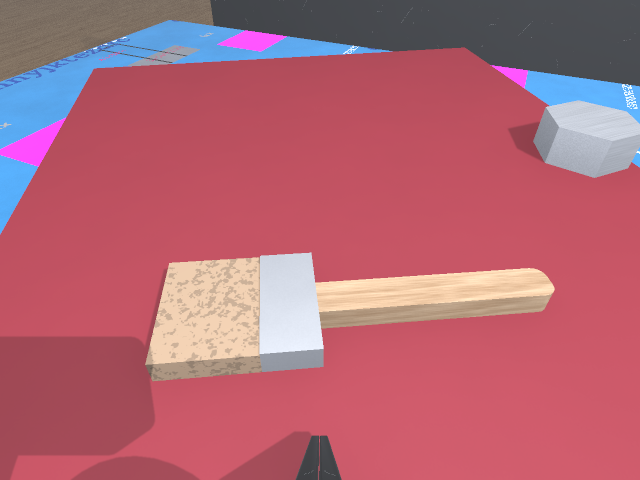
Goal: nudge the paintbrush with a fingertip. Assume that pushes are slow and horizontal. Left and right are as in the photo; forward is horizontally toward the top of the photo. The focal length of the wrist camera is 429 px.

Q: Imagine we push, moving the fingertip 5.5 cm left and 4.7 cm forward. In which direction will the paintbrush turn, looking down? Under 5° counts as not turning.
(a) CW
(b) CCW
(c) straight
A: a

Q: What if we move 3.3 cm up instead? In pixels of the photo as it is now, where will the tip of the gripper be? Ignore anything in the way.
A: [320, 398]
